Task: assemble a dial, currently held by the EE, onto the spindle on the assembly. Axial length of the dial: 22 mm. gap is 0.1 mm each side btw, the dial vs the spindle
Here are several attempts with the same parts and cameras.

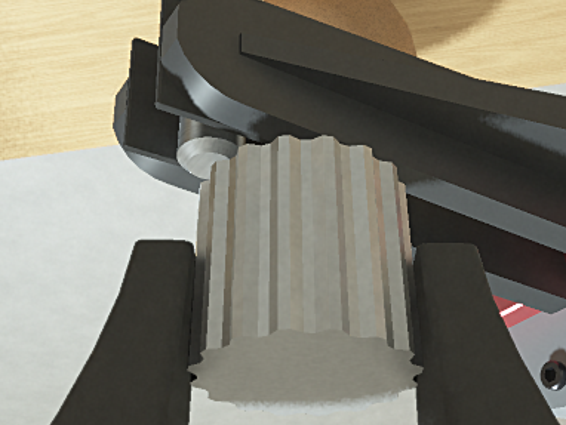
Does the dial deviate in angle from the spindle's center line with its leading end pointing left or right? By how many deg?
0°
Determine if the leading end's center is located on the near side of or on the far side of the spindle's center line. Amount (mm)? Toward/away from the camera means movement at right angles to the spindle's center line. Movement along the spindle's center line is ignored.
1 mm to the near side
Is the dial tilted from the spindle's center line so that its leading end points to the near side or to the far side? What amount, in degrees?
0°
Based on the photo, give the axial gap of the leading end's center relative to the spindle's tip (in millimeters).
5

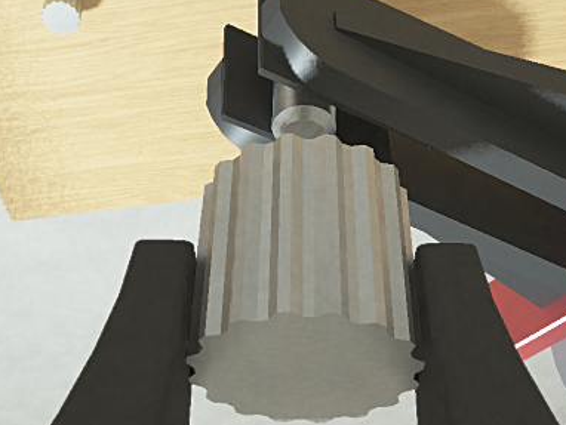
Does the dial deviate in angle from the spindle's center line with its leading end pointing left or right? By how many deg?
0°
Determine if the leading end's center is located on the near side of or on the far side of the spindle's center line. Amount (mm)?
0 mm
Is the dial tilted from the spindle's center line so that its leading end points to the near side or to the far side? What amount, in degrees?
0°
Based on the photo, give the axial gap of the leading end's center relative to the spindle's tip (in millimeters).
11

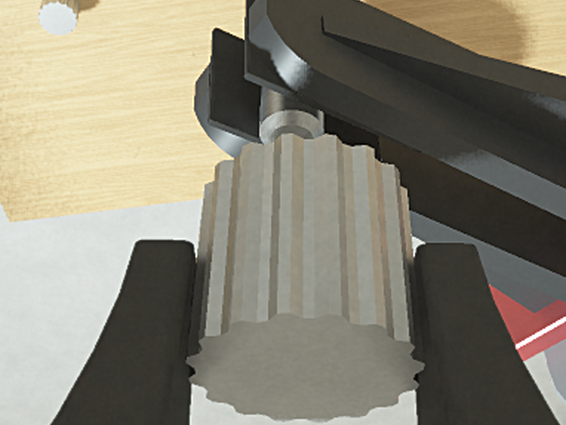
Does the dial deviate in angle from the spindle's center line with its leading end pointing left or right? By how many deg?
0°
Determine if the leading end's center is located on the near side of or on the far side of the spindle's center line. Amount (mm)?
0 mm
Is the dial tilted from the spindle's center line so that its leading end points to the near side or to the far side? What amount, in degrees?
0°
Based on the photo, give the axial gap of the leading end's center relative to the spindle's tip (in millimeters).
10

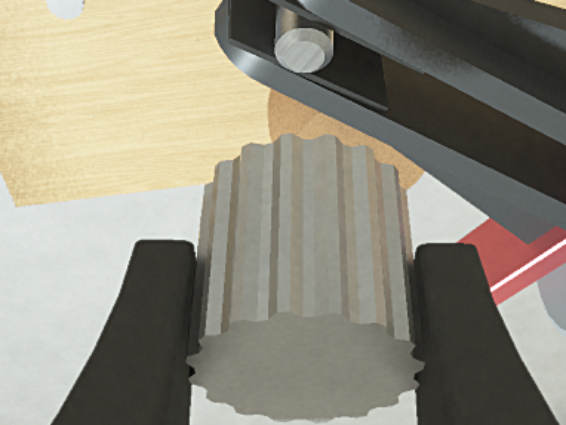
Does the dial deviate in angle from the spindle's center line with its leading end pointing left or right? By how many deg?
0°
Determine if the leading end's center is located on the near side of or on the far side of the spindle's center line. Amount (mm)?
0 mm
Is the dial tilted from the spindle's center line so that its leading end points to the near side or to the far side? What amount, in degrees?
0°
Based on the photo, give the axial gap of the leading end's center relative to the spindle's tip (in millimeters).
25
